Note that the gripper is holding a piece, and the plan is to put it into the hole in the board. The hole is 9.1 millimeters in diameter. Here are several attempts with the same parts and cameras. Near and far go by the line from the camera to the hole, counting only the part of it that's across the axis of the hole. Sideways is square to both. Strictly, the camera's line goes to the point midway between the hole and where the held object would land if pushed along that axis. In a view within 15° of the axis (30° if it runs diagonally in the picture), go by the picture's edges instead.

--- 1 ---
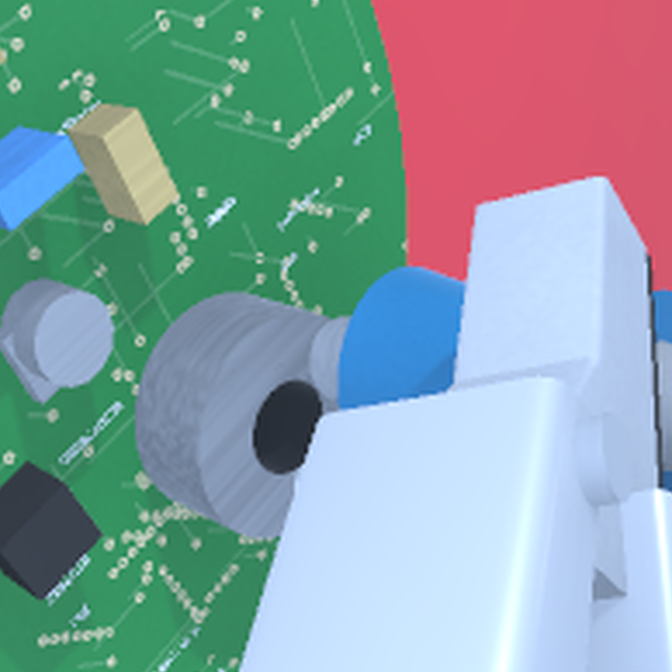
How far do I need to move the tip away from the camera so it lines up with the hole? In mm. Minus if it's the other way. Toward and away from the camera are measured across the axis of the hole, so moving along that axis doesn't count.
-2.1
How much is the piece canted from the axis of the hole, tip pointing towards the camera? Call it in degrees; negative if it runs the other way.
0.1
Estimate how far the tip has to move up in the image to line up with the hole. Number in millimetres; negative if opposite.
-7.6
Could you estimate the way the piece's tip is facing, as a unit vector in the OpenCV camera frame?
[-0.87, -0.04, 0.49]

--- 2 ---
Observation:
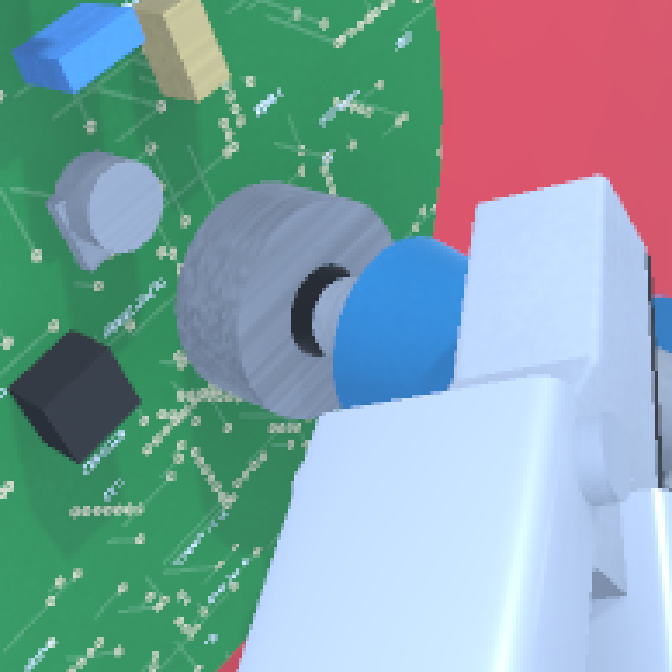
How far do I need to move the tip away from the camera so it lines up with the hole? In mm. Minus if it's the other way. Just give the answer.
0.0
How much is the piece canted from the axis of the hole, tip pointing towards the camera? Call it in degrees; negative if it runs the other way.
0.0
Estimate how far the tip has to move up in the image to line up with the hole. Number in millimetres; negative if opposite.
0.0
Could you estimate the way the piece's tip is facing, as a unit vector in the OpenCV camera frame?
[-0.83, -0.17, 0.53]

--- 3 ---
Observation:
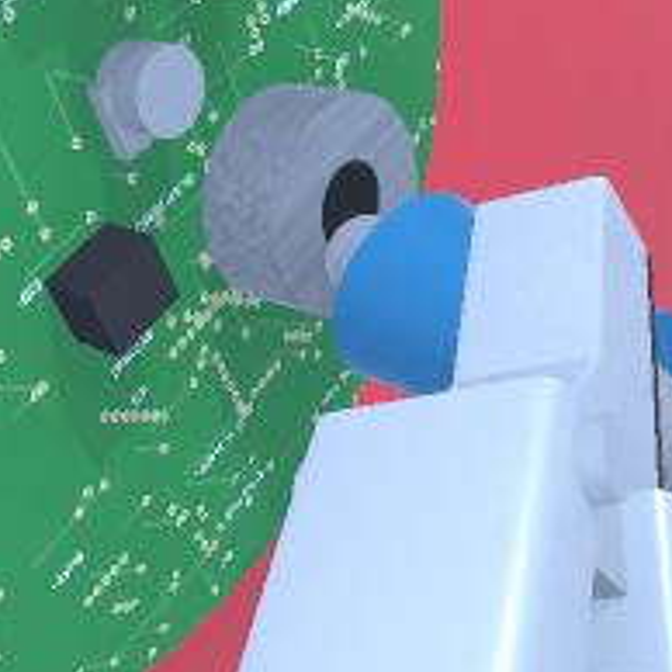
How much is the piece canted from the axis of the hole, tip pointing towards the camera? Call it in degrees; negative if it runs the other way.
-7.4
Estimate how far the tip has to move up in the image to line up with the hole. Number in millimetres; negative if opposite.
4.0
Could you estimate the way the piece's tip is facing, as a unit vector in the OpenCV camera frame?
[-0.75, -0.37, 0.55]

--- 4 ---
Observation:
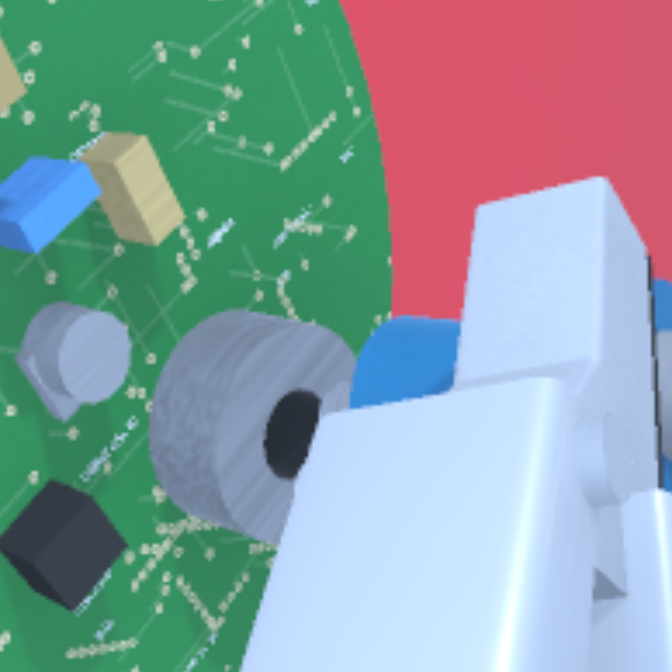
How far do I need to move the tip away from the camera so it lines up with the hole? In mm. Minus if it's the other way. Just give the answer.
1.2
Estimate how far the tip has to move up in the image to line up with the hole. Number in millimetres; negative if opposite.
-2.1
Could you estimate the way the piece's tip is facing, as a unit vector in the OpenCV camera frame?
[-0.88, 0.17, 0.44]

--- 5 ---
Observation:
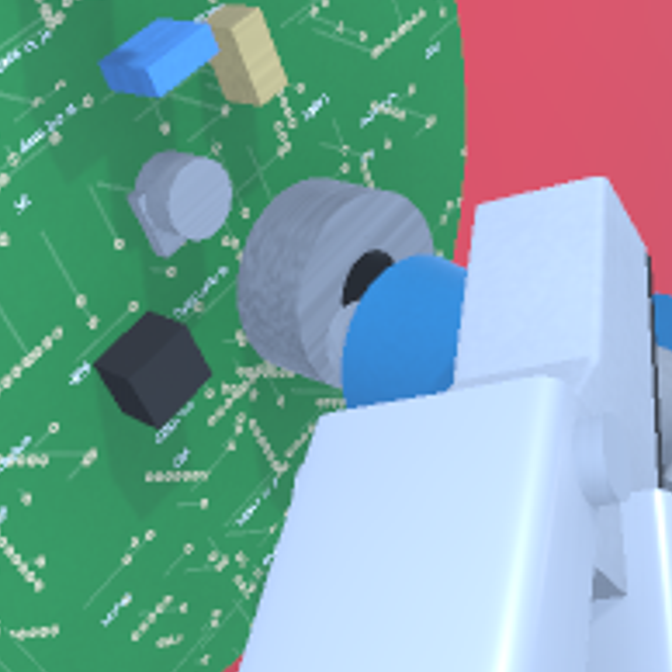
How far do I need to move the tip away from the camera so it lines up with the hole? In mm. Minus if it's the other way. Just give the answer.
9.6
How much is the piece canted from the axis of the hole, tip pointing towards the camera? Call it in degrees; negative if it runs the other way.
-5.2
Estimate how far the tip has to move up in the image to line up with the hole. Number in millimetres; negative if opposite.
5.1
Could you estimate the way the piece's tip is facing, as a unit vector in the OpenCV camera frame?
[-0.81, -0.09, 0.58]
